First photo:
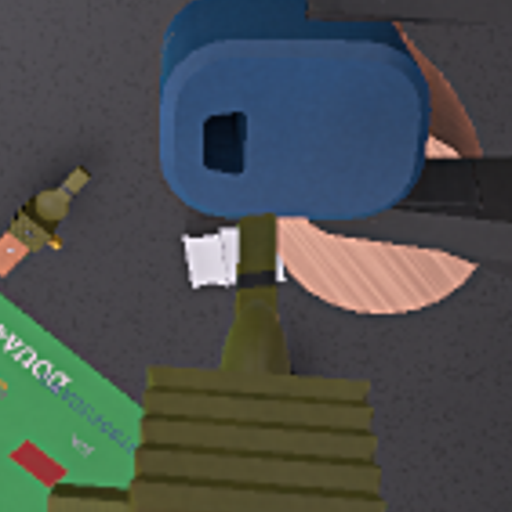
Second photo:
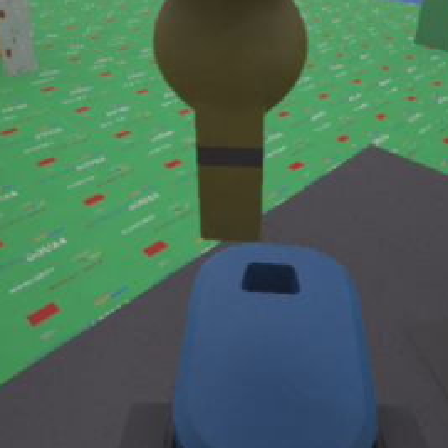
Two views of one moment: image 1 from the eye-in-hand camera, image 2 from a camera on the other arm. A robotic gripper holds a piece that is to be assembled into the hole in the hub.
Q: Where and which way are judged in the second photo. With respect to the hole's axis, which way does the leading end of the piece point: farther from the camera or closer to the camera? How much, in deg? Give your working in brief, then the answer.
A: If it were straight, the piece would be seen about 43° from end-on
It's seen about 49° from end-on
Its back end leans 49 - 43 = 6° farther from the camera, so its leading end points closer to the camera
Final answer: 6° closer
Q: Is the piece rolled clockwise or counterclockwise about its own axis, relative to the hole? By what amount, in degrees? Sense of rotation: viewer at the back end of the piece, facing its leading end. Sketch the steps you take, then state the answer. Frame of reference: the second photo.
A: Across its leading end, its midline runs from [202, 228] to [261, 231]
Matched to the hole, that would run from [202, 228] to [261, 231]
So it's rolled about 0°
Final answer: 0°
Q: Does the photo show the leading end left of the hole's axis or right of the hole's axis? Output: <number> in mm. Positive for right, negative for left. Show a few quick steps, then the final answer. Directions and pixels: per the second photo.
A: Leading end at [231, 230], hole at [270, 277]
Gap along the axis ≈ 10.4 mm
Pushed straight in, it lands at [231, 293]
Its miss has a component of 38.6 px left
Scale that way ≈ 8.44 px/mm
Offset = 38.6 / 8.44 = 4.6 mm
Final answer: -4.6
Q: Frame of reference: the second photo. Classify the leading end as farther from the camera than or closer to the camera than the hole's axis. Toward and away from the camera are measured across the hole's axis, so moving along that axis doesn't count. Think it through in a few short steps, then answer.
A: The second photo: leading end at [231, 230], hole at [270, 277]
The first photo: leading end at [256, 239], hole at [224, 143]
Let g be the gap along the axis, d the offset away from the second photo's camera, and s the offset to the right in the second photo
s ≈ -4.6 mm
In the second photo it looks 4.3 mm out along the axis: 0.62 g + 0.78 d + 0.05 s = 4.3
In the first photo it looks 1.9 mm across the axis (right is positive): -0.99 d + 0.13 s = 1.9
Solving: g = 10.5 mm, d = -2.5 mm
Final answer: closer
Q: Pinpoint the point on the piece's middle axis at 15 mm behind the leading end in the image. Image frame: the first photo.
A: [255, 346]
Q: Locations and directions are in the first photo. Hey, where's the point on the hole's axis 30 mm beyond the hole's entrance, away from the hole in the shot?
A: [246, 331]
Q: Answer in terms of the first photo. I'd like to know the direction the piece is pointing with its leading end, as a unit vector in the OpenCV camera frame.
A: [0.10, -0.38, 0.92]
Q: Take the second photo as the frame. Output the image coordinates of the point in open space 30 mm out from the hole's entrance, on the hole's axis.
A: [287, 52]
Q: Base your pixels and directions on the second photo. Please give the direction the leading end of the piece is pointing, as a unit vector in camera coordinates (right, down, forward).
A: [-0.01, 0.90, 0.44]
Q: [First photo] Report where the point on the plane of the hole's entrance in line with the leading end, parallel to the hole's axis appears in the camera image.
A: [248, 183]
